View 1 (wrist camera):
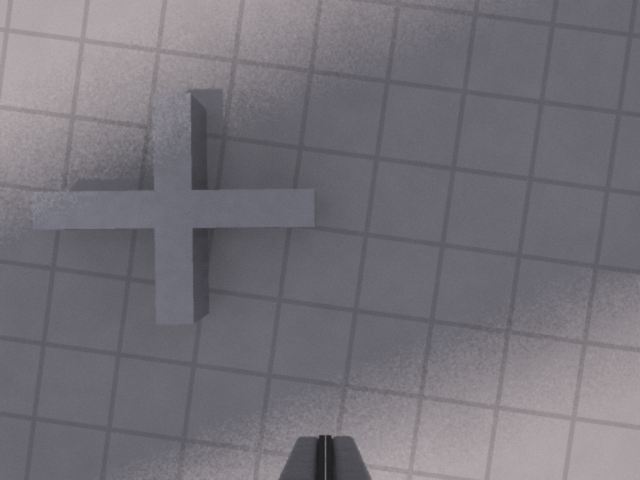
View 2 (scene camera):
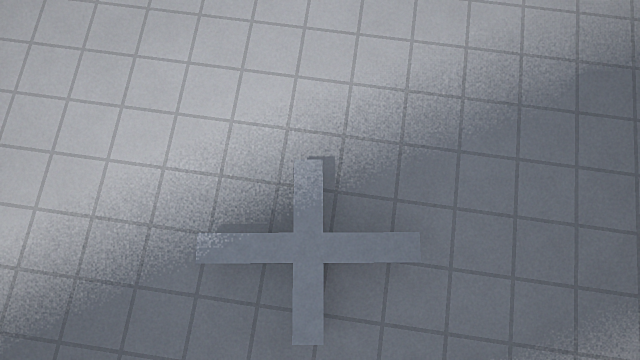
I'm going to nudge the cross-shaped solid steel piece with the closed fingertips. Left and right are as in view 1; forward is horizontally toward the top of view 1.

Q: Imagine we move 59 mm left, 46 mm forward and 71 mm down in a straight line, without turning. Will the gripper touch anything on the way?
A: No
